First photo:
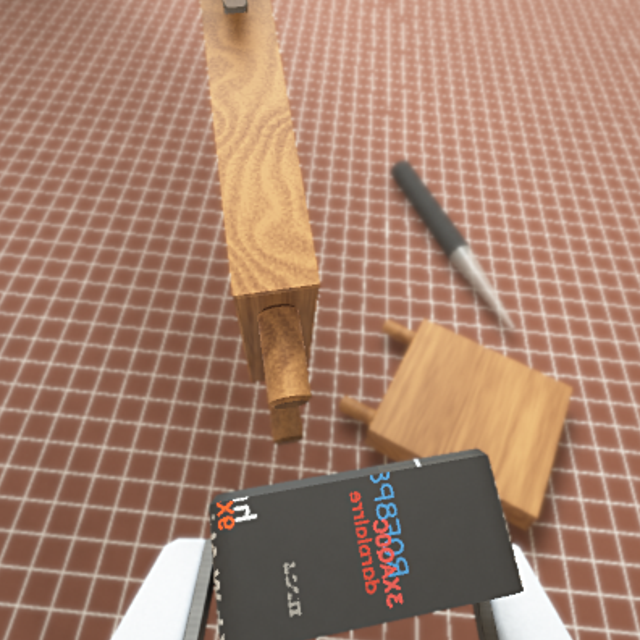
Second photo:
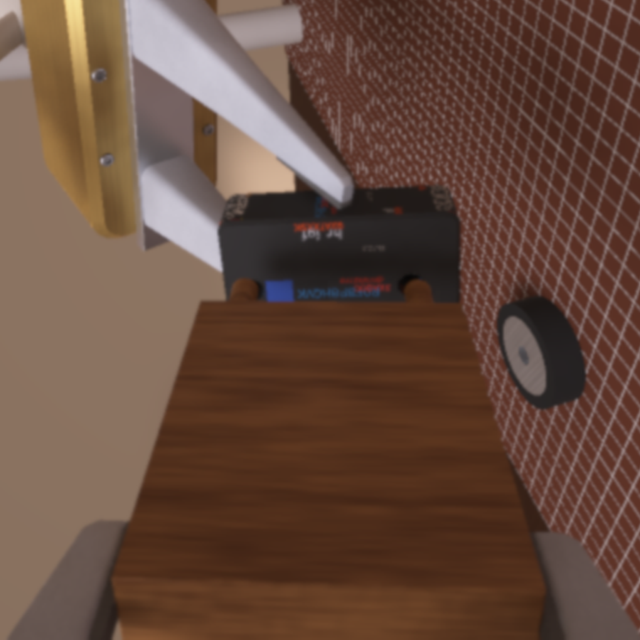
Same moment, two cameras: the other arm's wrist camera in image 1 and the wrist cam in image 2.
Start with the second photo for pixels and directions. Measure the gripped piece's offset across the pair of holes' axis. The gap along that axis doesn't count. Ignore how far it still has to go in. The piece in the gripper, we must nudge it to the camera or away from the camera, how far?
Away from the camera, 7 mm.

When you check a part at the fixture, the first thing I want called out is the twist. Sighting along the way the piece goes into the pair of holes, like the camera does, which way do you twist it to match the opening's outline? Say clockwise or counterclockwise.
counterclockwise
